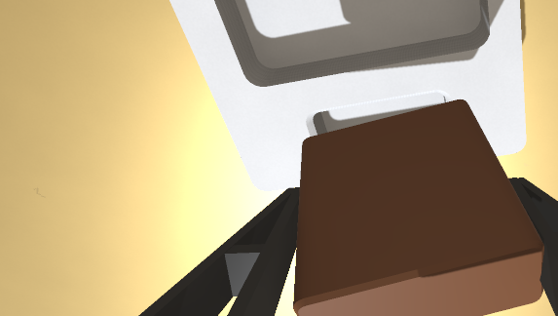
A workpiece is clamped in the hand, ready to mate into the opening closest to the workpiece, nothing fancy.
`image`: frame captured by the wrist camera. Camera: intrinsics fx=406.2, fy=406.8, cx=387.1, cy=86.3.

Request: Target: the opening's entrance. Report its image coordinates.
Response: (382, 131)
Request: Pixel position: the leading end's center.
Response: (390, 143)
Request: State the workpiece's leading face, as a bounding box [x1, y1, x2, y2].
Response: [303, 98, 469, 185]
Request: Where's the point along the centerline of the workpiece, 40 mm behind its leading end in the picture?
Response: (420, 278)
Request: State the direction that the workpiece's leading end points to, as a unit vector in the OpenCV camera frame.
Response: [-0.14, -0.53, 0.84]
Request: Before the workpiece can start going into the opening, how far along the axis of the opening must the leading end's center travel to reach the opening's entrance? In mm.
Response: 25.6 mm
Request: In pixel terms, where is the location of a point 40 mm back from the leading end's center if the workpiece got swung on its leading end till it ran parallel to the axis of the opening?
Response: (391, 268)
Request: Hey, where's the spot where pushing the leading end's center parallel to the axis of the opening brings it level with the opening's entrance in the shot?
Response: (390, 98)
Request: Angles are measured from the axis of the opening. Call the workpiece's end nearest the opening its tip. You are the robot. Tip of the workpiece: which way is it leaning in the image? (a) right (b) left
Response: b
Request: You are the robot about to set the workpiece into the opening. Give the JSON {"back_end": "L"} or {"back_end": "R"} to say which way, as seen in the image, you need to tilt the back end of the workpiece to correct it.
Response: {"back_end": "L"}
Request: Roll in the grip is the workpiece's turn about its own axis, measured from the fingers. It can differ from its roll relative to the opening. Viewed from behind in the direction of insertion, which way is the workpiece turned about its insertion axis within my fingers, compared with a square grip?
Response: Anticlockwise
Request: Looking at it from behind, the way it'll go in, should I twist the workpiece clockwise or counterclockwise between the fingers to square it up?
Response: clockwise
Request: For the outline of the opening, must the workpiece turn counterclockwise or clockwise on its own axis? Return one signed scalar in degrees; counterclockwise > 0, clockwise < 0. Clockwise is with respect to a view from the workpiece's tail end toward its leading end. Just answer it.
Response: -1
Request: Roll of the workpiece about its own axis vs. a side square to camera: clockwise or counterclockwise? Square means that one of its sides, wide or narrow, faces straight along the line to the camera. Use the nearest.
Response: counterclockwise
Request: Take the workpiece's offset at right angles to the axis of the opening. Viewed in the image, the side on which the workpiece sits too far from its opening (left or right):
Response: Right
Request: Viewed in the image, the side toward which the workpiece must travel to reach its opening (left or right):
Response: Left
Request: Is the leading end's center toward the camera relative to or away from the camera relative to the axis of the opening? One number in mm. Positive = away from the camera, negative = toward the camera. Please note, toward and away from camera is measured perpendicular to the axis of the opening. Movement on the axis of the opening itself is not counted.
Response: -13.0
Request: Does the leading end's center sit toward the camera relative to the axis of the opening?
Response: yes
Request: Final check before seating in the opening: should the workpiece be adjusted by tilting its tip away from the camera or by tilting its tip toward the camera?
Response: It should be adjusted by tilting its tip 5° away from the camera.
